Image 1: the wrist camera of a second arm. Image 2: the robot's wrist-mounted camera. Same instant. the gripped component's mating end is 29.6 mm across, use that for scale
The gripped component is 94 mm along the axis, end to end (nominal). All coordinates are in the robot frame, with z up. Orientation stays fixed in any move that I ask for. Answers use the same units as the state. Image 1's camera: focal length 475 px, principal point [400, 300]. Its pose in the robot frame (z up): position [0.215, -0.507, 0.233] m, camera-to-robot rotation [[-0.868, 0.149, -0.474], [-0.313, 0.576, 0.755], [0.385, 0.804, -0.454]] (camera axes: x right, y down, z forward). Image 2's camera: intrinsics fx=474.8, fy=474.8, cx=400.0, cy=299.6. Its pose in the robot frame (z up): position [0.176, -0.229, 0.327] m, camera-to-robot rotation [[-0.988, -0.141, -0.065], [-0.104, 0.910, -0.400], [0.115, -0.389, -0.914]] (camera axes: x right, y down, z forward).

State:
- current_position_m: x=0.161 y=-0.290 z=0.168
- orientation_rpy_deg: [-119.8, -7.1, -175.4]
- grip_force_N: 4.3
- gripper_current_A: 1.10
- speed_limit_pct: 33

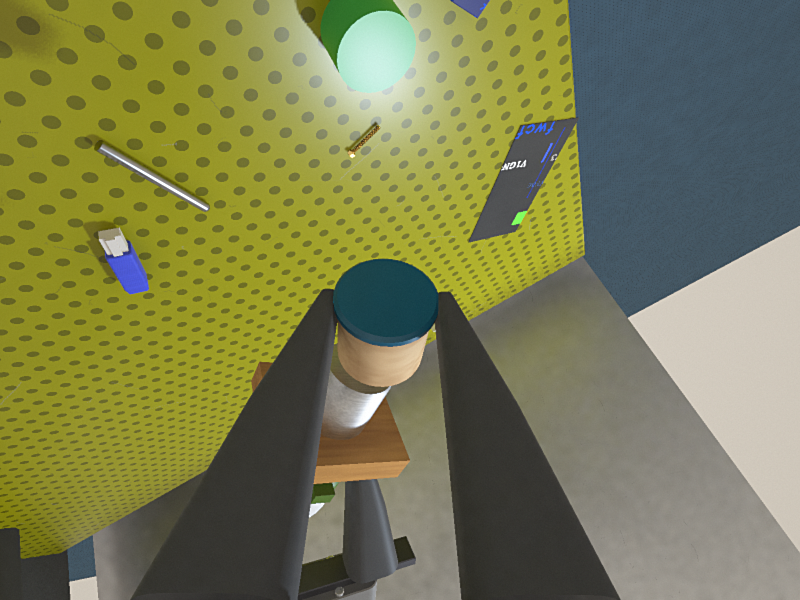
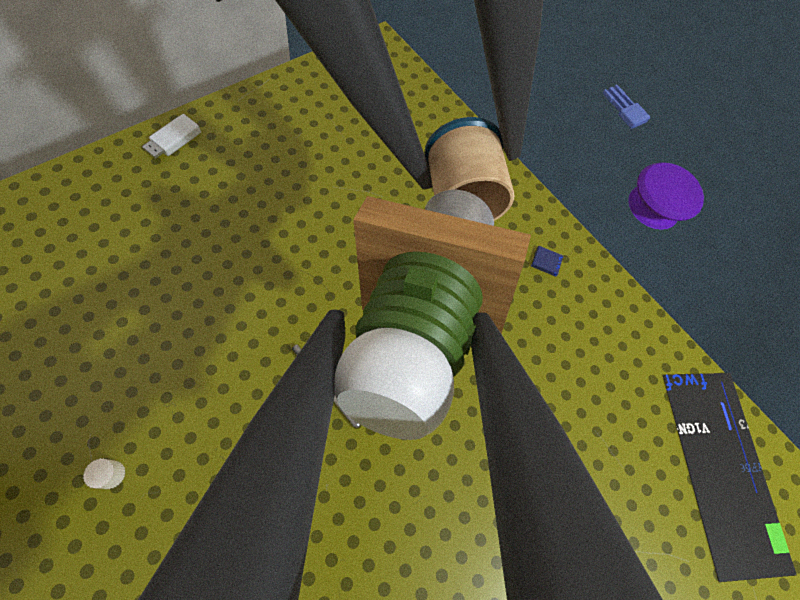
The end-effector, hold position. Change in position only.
x=0.000 y=0.000 z=0.000
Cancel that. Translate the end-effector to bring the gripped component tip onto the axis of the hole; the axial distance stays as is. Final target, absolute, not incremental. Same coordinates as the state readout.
x=0.153 y=-0.292 z=0.167
